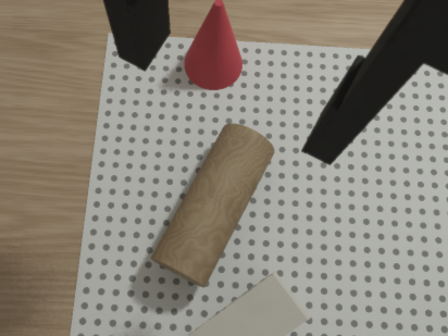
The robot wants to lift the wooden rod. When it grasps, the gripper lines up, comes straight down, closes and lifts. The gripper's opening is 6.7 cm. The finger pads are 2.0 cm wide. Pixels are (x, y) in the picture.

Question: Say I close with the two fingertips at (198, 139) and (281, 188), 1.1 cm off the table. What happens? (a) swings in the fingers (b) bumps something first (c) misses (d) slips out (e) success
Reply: e
